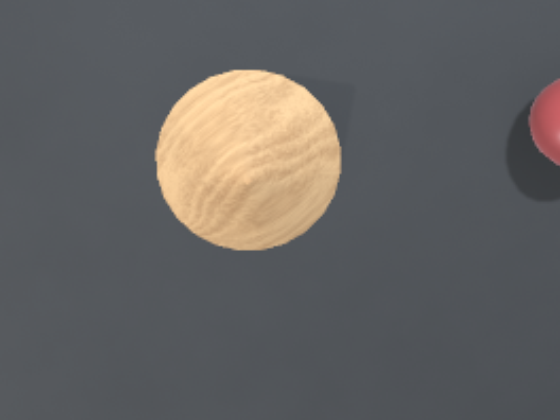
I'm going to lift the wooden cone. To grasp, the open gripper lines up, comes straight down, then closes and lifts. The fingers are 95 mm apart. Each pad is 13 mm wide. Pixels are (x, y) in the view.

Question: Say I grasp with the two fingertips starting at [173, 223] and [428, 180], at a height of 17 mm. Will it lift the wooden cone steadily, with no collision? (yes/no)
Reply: no
